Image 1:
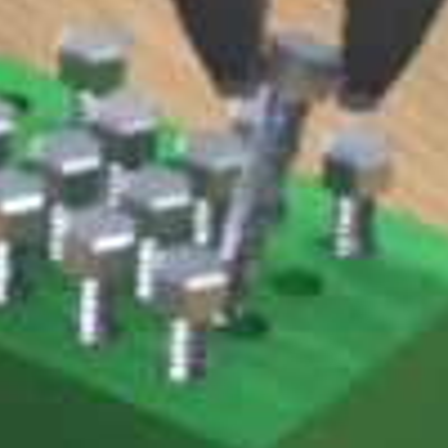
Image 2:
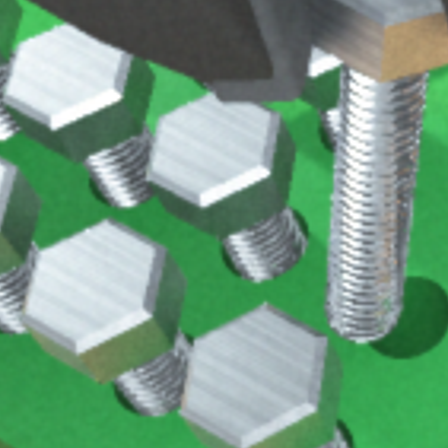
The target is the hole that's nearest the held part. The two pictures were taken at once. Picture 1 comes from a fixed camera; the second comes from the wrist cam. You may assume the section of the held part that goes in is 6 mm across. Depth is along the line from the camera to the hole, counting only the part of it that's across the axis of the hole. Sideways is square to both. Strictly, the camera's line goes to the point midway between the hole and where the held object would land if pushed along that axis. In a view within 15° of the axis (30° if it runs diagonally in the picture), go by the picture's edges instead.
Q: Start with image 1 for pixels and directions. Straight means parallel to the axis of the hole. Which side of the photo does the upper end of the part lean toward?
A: The right.
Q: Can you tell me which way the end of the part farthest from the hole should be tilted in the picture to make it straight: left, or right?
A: Left
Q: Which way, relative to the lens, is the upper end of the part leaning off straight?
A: Away from the lens
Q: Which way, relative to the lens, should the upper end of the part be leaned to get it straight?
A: Toward the lens
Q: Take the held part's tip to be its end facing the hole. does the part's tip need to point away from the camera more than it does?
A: yes
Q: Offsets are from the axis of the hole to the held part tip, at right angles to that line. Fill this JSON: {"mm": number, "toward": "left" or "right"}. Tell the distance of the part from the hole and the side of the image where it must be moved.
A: {"mm": 3.3, "toward": "right"}
